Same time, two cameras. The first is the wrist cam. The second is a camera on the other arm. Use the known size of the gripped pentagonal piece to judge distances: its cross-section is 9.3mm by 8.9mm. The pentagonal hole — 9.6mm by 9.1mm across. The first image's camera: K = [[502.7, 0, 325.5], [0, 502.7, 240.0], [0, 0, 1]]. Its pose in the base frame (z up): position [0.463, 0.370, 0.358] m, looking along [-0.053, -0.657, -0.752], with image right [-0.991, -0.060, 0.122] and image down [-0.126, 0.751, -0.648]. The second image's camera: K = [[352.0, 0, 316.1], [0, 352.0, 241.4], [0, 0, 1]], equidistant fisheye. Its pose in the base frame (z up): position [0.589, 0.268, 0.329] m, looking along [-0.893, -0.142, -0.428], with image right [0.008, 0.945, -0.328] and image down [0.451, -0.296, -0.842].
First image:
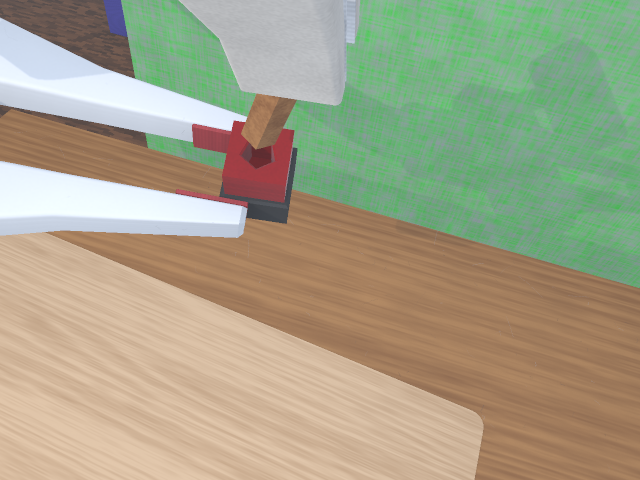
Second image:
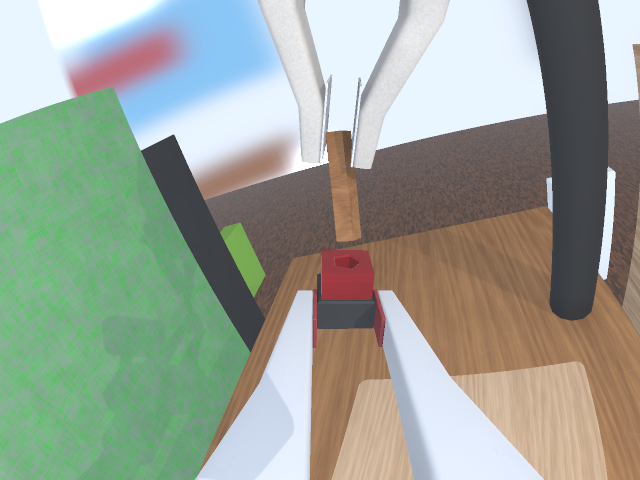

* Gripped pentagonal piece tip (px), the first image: [258, 134]
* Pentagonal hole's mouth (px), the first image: [259, 152]
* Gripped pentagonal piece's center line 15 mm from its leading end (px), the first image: [274, 98]
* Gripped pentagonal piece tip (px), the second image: [347, 239]
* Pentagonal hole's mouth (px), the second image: [346, 261]
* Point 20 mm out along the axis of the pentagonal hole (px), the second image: [348, 209]
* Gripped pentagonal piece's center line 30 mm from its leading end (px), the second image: [339, 154]
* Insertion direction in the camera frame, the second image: [0.00, 0.90, 0.43]
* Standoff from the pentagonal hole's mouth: 9.0 mm
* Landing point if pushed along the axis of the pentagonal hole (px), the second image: [346, 261]
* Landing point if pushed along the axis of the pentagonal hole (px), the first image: [258, 152]

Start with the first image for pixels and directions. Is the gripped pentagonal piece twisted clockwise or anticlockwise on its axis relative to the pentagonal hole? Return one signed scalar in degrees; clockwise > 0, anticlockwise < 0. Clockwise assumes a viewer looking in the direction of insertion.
0

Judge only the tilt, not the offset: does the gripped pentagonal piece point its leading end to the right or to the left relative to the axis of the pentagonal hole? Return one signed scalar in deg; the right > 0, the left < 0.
-15

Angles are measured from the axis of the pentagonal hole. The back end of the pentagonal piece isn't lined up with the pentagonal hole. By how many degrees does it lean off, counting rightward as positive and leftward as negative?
+15°

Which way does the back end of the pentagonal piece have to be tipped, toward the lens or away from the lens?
Toward the lens
